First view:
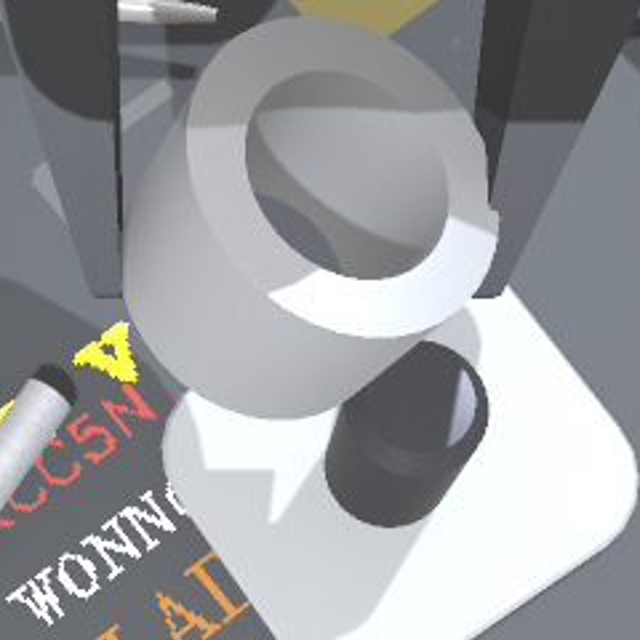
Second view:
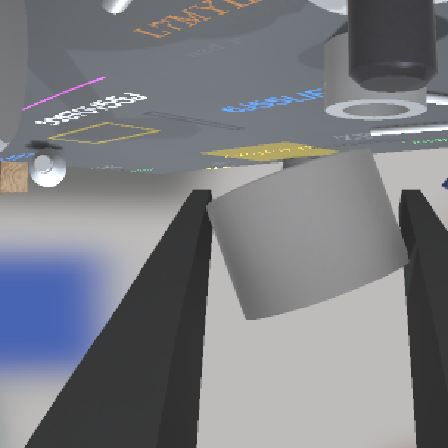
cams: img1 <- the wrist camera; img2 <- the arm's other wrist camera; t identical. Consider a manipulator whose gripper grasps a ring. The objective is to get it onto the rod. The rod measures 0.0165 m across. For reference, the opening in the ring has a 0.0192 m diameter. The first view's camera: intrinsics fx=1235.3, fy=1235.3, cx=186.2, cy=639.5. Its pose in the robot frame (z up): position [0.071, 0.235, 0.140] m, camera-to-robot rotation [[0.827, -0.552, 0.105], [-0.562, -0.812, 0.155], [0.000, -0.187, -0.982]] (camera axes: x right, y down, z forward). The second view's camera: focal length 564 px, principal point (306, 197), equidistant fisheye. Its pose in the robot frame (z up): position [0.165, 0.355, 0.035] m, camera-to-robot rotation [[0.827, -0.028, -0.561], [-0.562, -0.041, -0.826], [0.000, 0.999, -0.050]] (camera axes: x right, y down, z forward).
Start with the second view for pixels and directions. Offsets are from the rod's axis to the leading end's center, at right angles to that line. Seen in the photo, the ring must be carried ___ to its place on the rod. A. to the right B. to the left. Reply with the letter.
A
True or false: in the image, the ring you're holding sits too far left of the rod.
True
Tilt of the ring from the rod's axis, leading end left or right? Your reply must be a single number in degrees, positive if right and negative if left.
-20
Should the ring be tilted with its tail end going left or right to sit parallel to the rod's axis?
Left
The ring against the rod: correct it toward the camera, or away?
away
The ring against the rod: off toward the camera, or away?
toward the camera
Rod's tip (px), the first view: (419, 400)
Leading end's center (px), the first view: (259, 280)
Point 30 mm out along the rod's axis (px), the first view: (482, 272)
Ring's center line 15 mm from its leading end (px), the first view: (325, 202)
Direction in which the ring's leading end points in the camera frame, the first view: [-0.34, 0.19, 0.92]
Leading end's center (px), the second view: (288, 178)
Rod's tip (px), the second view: (393, 84)
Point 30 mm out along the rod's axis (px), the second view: (395, 249)
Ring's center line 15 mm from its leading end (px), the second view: (318, 262)
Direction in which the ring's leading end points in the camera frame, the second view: [-0.34, -0.94, 0.06]
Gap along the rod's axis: 17.8 mm
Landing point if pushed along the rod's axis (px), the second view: (288, 75)
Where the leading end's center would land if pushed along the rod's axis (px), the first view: (250, 354)
